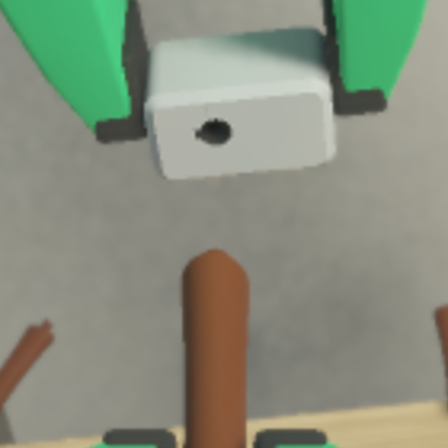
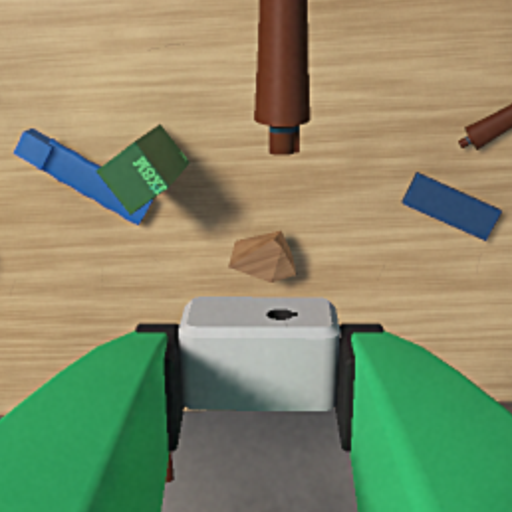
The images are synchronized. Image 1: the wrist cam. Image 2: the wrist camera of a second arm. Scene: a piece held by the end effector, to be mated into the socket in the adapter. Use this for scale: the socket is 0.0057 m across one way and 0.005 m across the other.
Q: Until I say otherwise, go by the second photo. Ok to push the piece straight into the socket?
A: Yes. It's lined up and straight, so slide it straight in.
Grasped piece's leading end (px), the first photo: x=215, y=260
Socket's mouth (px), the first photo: x=215, y=132
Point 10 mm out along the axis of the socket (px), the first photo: x=215, y=172
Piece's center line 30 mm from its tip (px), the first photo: x=215, y=424
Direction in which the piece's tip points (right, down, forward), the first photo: [-0.01, -0.71, 0.71]
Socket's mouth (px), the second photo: x=280, y=314
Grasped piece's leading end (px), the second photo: x=281, y=152
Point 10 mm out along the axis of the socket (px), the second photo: x=280, y=262
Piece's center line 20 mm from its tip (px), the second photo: x=283, y=27
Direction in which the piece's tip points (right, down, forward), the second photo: [0.00, 0.93, 0.37]
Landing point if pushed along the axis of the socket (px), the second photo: x=280, y=314
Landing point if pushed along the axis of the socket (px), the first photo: x=215, y=131
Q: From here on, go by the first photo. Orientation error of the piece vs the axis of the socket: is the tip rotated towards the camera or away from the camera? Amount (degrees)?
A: 0°
